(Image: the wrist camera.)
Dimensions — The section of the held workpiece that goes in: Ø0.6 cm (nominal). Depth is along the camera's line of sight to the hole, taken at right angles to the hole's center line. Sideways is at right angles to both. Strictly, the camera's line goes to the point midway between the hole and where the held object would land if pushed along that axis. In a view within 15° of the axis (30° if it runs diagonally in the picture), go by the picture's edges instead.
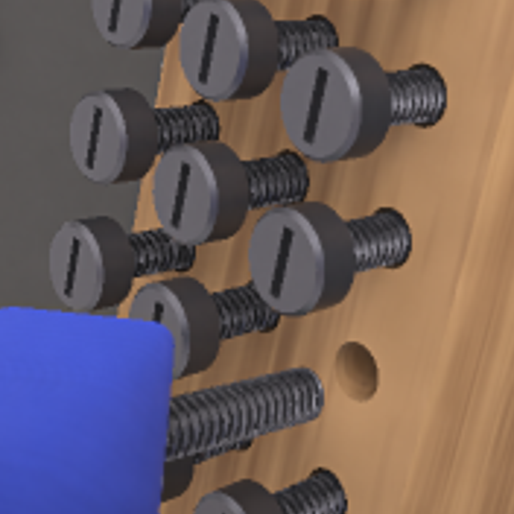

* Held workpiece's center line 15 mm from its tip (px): (197, 421)
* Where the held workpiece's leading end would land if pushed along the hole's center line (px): (373, 369)
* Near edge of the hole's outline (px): (376, 364)
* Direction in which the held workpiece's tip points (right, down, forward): [0.60, 0.04, 0.80]
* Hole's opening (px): (356, 371)

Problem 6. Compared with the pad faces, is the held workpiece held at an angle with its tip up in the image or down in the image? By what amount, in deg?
Down, 7 degrees
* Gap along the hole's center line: 10.5 mm
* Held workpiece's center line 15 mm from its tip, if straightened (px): (194, 433)

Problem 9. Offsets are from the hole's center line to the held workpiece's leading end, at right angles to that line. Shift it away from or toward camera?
Away
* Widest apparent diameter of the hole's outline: 62 px
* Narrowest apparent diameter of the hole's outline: 42 px

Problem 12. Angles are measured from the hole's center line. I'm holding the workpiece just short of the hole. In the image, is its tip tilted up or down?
Down

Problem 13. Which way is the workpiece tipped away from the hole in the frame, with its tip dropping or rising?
dropping
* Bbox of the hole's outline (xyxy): [334, 341, 378, 402]

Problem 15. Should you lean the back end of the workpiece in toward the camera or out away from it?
away

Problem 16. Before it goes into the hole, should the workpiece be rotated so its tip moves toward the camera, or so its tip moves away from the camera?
It should be rotated so its tip moves toward the camera.
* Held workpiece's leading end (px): (306, 393)
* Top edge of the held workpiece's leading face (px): (299, 367)
